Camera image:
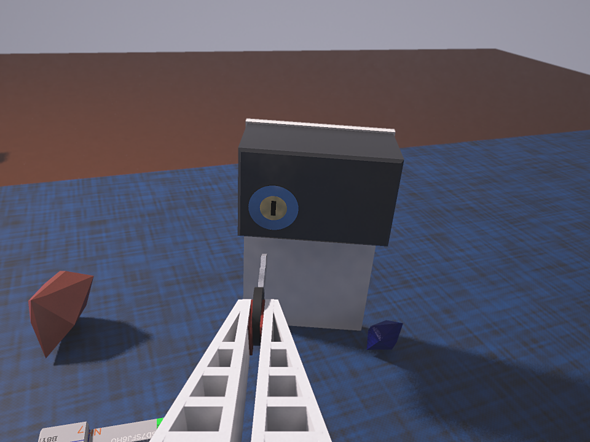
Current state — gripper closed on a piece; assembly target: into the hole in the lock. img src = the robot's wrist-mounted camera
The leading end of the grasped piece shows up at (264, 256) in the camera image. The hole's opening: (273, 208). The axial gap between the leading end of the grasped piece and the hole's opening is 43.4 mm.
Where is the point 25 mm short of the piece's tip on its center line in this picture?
(261, 289)

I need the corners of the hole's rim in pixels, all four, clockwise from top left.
(271, 200), (276, 201), (275, 215), (270, 215)

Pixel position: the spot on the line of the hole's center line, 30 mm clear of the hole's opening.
(268, 237)

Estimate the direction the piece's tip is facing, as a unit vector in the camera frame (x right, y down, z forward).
[0.00, -0.49, 0.87]

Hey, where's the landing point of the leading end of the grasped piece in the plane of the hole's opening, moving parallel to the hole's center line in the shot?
(271, 211)

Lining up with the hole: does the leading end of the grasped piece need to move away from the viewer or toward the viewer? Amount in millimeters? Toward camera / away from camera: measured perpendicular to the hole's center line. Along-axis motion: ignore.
Toward, 1.9 mm

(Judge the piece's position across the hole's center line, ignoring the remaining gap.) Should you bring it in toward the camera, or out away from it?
In toward the camera

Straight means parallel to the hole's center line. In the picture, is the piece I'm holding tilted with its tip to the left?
Yes
